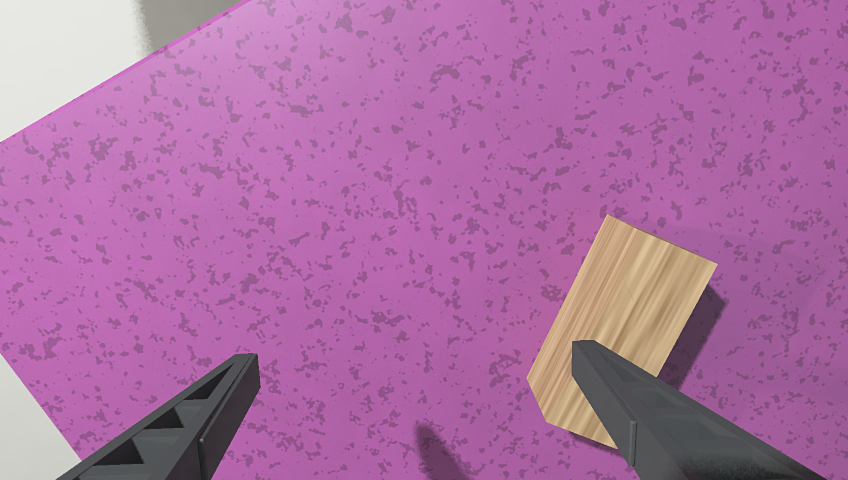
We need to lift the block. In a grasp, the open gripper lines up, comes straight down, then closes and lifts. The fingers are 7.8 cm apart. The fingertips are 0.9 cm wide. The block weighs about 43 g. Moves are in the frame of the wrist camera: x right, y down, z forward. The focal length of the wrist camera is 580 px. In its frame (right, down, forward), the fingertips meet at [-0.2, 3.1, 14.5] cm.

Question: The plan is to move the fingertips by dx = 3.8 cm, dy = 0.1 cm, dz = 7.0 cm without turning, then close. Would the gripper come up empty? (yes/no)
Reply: yes

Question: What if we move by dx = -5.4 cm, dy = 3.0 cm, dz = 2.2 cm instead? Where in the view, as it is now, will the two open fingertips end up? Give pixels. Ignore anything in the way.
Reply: [94, 456] and [367, 445]

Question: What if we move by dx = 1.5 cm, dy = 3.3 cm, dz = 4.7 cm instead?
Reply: [346, 438] and [582, 428]
